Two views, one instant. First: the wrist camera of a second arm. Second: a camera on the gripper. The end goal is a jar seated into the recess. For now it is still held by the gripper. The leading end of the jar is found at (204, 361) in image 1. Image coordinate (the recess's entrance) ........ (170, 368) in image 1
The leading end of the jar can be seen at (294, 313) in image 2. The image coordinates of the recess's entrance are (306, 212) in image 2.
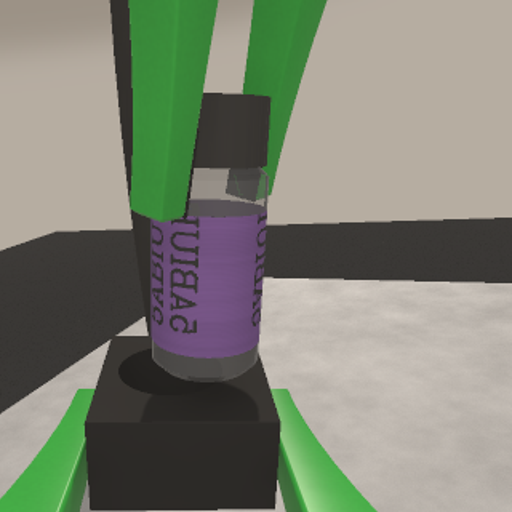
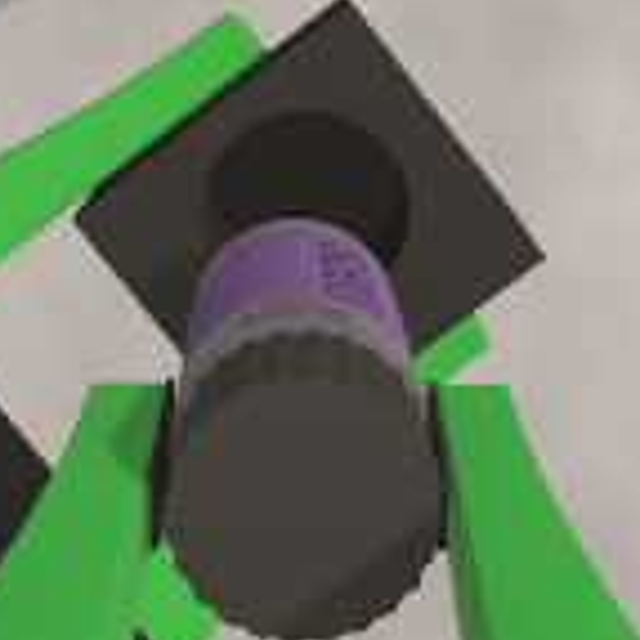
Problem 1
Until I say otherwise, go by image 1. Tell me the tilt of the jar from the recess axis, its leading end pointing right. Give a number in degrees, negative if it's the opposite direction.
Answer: -1
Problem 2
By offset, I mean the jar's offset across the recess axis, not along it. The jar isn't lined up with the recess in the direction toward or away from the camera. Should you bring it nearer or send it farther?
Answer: Farther
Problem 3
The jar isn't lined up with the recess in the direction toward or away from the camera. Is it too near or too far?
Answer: Too near
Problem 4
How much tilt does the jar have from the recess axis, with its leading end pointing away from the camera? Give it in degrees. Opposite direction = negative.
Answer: -1
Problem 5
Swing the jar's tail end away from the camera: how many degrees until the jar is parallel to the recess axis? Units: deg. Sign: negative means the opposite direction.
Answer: -1
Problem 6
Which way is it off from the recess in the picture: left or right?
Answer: Right
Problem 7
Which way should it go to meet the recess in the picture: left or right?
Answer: Left
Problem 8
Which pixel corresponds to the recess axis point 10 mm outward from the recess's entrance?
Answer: (170, 327)
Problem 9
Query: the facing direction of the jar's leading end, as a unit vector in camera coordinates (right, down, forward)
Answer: [-0.02, 0.96, 0.29]
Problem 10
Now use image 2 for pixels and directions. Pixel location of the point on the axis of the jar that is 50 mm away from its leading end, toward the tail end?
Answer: (304, 497)
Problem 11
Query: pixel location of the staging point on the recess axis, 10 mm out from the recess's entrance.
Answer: (306, 231)
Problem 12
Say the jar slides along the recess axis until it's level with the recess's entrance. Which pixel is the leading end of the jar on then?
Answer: (294, 300)
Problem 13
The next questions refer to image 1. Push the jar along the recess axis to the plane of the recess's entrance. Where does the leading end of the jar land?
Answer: (204, 384)
